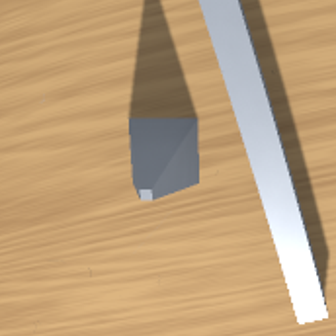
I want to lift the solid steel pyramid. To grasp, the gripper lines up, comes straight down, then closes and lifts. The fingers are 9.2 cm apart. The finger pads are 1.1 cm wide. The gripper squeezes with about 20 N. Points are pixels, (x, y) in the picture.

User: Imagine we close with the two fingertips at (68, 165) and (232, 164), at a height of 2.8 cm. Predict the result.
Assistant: It's held firmly, and lifts cleanly.
